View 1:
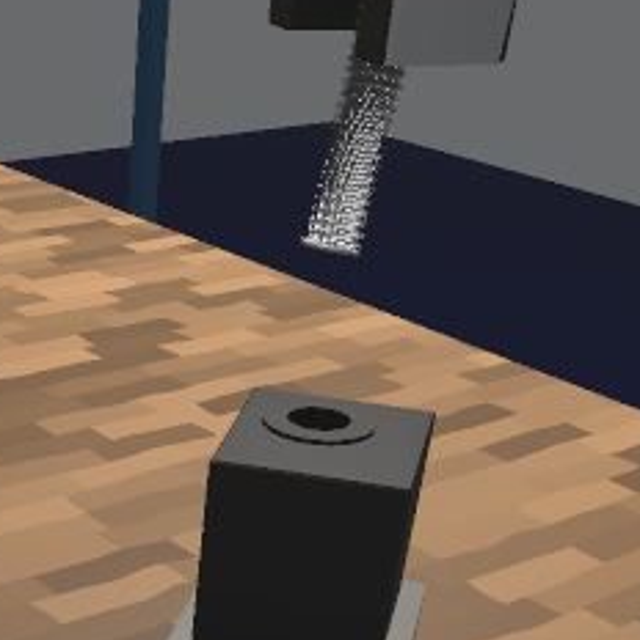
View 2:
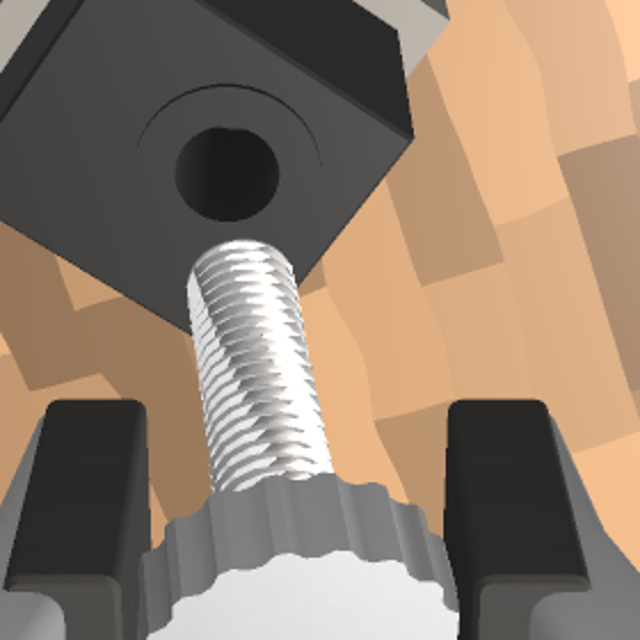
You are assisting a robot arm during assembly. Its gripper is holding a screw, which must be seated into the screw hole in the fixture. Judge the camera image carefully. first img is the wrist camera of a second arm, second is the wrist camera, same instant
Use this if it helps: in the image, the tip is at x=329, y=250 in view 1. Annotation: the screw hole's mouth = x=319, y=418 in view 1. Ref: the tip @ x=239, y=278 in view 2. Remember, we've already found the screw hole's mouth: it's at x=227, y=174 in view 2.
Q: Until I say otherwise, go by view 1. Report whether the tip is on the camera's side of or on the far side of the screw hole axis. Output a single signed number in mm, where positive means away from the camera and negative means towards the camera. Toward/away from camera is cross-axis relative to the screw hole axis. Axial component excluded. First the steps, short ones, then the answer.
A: View 1: tip at x=329, y=250, screw hole at x=319, y=418
View 2: tip at x=239, y=278, screw hole at x=227, y=174
Let g be the gap along the axis, d the offset away from view 1's camera, and s the offset to the right in view 1
s ≈ -2.8 mm
In view 1 it looks 30.8 mm out along the axis: 0.94 g + 0.34 d = 30.8
In view 2 it looks 2.4 mm across the axis (right is positive): 0.92 d - 0.39 s = 2.4
Solving: g = 32.3 mm, d = 1.4 mm
=> 1.4

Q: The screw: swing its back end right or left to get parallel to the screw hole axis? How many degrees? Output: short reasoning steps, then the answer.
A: Tip at x=329, y=250
30 mm back along its center line: x=374, y=74
If it were straight, that would be at x=355, y=73
The difference has a component of 19.2 px right
At about 5.52 px/mm, that's 19.2 / 5.52 = 3.5 mm
Its back end leans asin(3.5 / 30) = 7° that way, so its tip points left
=> Left, 7°

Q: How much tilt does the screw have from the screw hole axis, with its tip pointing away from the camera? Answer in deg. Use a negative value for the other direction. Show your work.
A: If it were straight, the screw would be seen about 76° from end-on
It's seen about 88° from end-on
Its back end leans 88 - 76 = 12° away from the camera, so its tip points towards the camera
=> -12
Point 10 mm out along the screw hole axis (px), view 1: x=326, y=370
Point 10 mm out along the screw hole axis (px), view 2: x=224, y=207
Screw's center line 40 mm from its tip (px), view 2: x=284, y=550
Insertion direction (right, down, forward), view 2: [0.00, -0.39, 0.92]
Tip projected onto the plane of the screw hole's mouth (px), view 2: x=247, y=161
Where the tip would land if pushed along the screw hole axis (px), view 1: x=306, y=414

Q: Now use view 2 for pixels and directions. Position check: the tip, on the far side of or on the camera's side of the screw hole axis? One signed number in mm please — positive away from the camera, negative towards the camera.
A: -1.9

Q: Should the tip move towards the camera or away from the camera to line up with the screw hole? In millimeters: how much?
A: Away, 1.9 mm
